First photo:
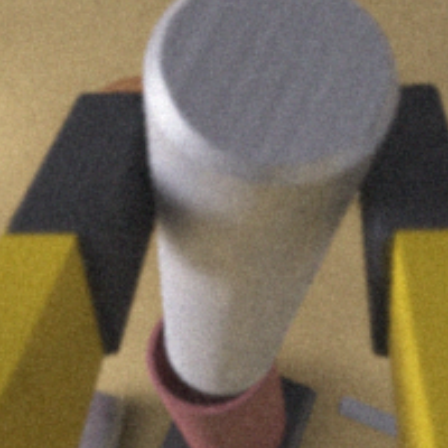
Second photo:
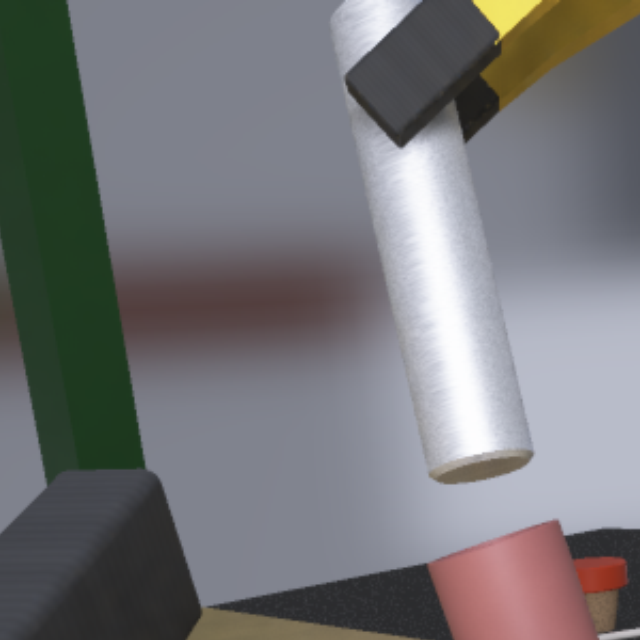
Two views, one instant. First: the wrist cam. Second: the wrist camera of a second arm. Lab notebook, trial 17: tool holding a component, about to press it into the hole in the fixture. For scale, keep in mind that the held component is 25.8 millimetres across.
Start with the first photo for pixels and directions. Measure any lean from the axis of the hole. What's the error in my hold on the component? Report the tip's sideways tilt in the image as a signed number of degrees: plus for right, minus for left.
-6°
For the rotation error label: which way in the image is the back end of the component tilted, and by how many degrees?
Right, 6°
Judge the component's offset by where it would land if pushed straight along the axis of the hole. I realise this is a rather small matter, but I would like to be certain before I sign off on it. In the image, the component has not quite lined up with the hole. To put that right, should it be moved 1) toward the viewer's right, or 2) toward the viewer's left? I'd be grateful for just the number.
2
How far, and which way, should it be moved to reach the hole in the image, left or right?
3.8 mm left
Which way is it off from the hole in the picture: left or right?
Right
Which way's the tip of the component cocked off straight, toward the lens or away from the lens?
Away
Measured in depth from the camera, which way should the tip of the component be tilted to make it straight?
Toward the camera
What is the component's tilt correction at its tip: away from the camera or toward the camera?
The tip needs 10° toward the camera.
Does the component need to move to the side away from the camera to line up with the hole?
Yes
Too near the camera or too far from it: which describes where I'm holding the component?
Too near the camera.
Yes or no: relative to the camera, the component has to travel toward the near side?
No
